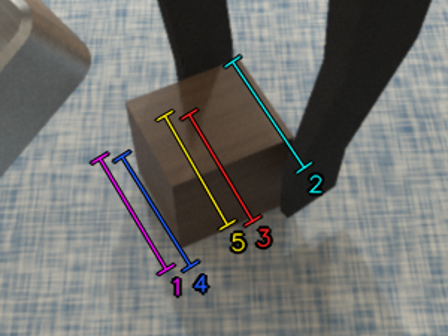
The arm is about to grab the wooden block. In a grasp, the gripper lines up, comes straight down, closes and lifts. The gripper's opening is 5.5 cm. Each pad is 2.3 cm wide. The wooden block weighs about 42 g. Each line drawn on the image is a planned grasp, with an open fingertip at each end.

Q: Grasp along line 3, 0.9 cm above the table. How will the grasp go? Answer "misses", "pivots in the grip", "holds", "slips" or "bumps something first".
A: holds
